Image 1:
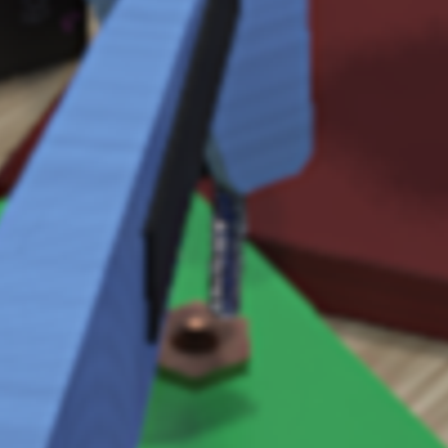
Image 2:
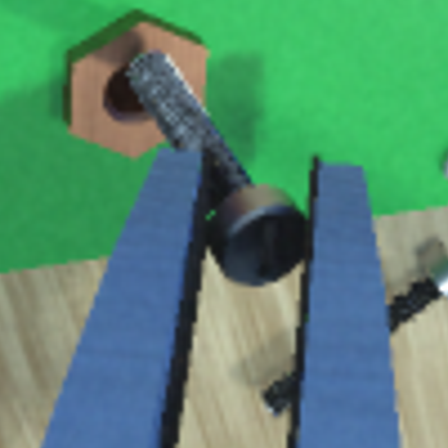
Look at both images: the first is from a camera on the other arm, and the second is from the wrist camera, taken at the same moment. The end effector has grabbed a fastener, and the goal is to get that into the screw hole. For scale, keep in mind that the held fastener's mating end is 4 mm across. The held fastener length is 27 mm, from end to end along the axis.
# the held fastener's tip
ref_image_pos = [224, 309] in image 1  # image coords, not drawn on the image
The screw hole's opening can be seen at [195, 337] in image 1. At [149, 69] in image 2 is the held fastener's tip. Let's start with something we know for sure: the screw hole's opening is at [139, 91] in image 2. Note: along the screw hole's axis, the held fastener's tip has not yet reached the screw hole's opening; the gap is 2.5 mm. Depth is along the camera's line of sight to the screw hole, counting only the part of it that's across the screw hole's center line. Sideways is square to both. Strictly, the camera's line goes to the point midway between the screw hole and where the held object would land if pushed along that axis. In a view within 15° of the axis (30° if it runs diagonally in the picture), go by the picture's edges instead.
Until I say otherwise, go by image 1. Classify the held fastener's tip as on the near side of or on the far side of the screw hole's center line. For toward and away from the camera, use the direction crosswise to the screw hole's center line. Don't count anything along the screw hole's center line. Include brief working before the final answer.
Image 1: tip at [224, 309], screw hole at [195, 337]
Image 2: tip at [149, 69], screw hole at [139, 91]
Let g be the gap along the axis, d the offset away from image 1's camera, and s the offset to the right in image 1
s ≈ 3.1 mm
In image 1 it looks 3.1 mm out along the axis: 0.79 g + 0.61 d = 3.1
In image 2 it looks -1.1 mm out along the axis: 0.6 g - 0.69 d - 0.41 s = -1.1
Solving: g = 2.5 mm, d = 1.9 mm
Answer: Far side
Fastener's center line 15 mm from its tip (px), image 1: [229, 200]
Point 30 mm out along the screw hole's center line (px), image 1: [201, 111]
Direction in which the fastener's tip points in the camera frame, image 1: [-0.08, 0.88, 0.47]
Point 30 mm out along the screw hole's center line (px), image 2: [260, 296]
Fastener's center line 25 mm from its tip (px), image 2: [258, 236]
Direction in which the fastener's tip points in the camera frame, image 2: [-0.36, -0.53, 0.77]
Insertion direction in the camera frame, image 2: [-0.34, -0.53, 0.78]
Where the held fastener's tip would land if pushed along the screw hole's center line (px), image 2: [140, 55]
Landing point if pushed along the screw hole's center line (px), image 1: [223, 326]
